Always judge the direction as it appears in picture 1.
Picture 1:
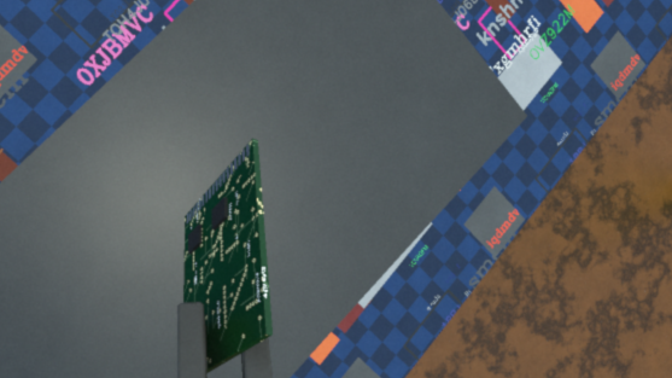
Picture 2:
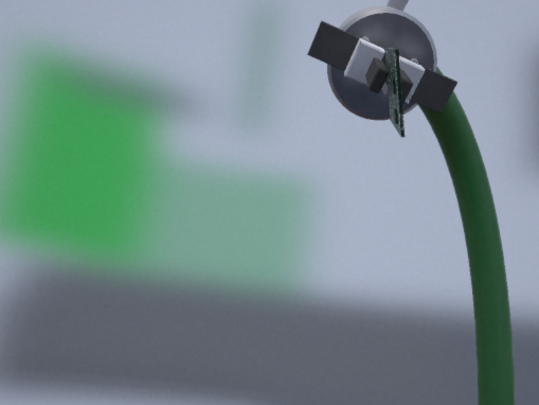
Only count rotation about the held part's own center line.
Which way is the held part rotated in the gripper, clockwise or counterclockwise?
Clockwise
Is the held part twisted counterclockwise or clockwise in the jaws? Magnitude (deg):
31° clockwise
